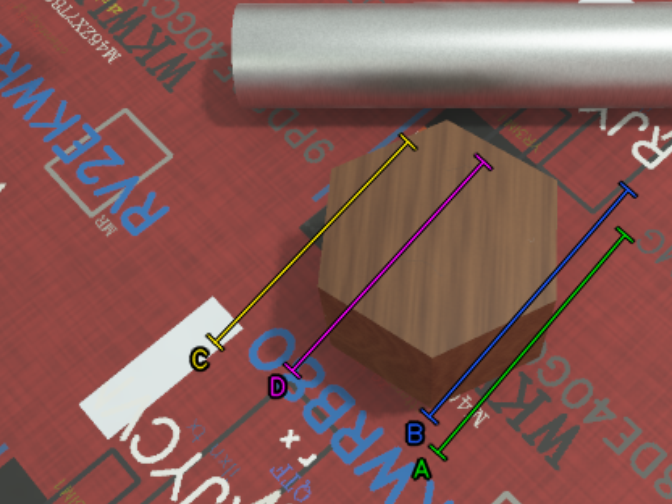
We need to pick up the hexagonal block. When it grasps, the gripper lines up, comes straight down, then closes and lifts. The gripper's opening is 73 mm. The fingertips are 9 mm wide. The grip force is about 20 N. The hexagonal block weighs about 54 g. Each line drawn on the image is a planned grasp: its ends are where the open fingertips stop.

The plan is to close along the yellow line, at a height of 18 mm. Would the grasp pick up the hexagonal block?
No.
